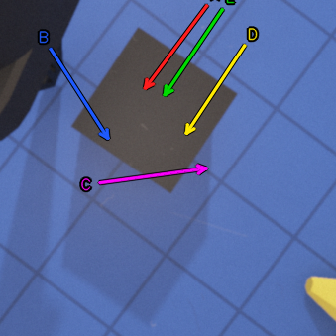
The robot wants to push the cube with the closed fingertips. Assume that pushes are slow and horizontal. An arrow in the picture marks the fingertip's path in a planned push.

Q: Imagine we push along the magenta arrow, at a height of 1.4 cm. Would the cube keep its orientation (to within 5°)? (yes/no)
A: no
